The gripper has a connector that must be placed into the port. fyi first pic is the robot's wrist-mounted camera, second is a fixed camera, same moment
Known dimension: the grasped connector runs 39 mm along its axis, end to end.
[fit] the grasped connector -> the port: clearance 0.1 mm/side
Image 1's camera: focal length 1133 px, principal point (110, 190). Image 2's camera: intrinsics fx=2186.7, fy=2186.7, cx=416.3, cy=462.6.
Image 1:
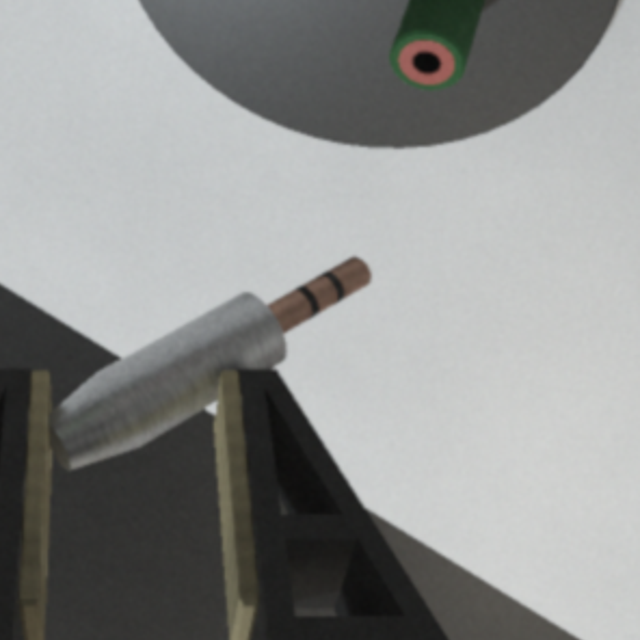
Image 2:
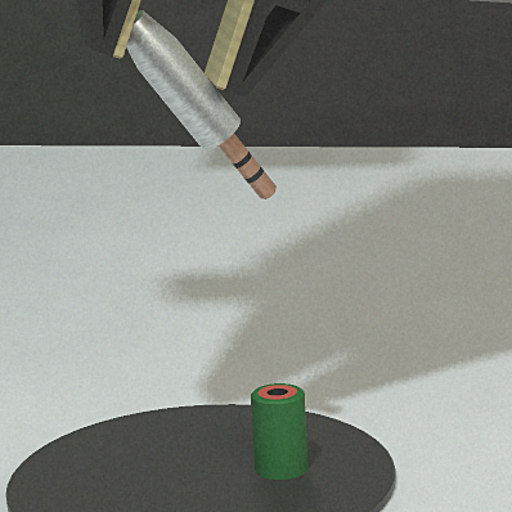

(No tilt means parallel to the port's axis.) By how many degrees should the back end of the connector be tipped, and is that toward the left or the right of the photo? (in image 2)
33°, toward the right.
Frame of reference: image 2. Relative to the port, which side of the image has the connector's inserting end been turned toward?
Right
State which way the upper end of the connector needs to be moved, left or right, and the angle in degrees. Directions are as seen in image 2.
Right, 33 degrees
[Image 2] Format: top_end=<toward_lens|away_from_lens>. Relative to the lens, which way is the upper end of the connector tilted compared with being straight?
top_end=toward_lens
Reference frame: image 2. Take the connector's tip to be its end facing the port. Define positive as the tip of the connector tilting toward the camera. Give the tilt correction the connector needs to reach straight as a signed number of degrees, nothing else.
10
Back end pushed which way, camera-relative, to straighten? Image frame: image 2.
Away from the camera.
